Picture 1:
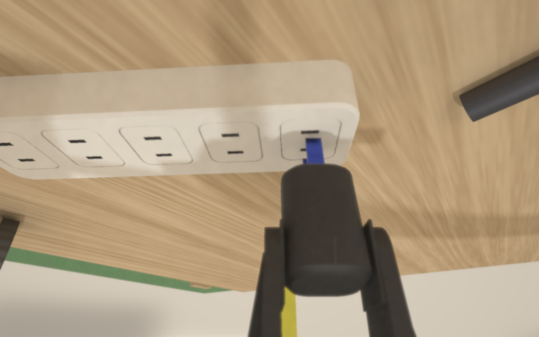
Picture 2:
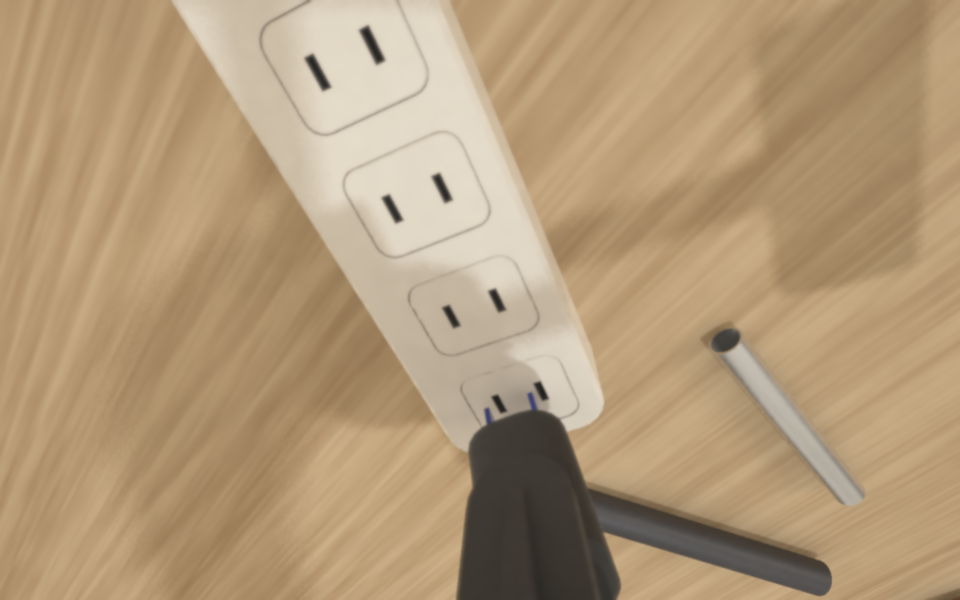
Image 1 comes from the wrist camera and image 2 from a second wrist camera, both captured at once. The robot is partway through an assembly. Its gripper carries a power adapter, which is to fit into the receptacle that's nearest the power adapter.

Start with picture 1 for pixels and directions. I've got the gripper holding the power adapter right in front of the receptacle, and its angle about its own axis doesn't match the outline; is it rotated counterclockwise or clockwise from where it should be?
It's rotated 4° clockwise from where it should be.
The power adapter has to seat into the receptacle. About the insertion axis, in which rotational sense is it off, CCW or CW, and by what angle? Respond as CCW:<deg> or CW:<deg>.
CW:4
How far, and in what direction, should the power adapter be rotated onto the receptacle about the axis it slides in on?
4 degrees counterclockwise
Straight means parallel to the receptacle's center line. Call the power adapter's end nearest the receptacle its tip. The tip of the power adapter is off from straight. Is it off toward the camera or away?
away
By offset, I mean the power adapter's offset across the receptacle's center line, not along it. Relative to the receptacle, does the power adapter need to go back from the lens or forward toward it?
Forward toward the lens, 3 mm.
